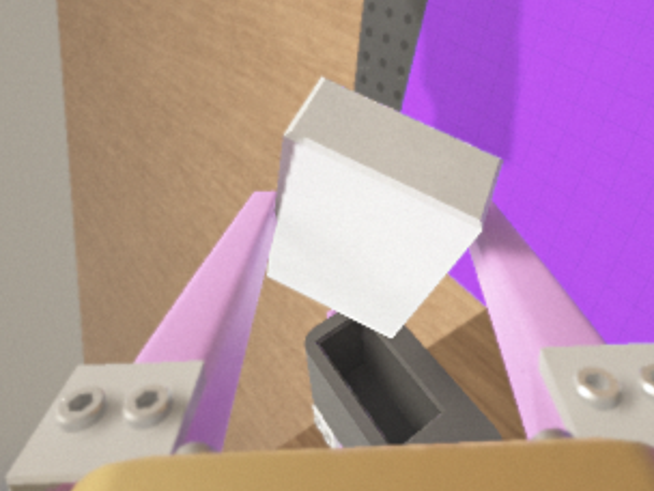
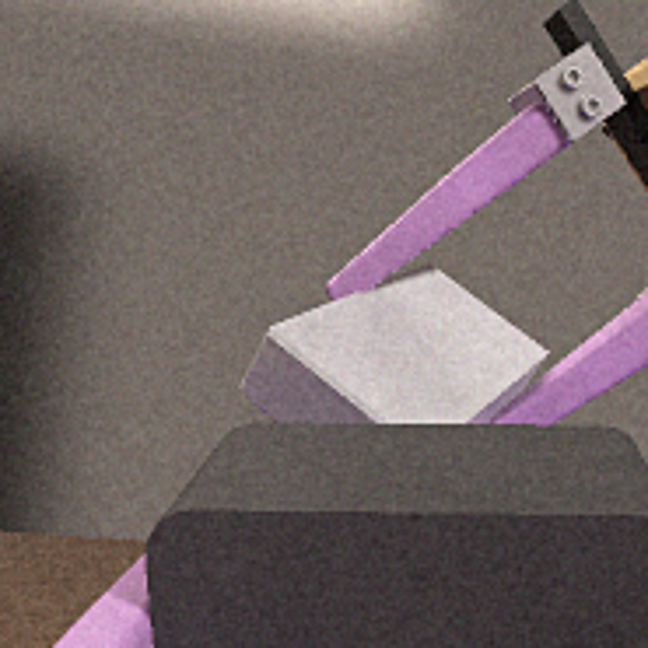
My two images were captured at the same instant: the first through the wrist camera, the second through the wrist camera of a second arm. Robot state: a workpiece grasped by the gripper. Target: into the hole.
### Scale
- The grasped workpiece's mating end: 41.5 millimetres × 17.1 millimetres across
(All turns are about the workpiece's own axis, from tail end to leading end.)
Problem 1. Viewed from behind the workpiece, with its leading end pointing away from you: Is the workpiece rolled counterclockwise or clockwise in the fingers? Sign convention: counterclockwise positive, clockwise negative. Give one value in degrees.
-25.0
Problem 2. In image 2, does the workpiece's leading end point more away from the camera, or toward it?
Toward
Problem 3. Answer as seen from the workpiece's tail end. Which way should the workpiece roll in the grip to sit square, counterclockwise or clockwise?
Counterclockwise
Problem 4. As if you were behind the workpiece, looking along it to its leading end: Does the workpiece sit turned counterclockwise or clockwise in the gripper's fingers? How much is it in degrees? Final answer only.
Clockwise, 25.0 degrees
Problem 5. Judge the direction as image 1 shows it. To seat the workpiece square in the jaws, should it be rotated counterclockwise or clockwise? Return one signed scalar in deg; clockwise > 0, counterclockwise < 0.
-25.0
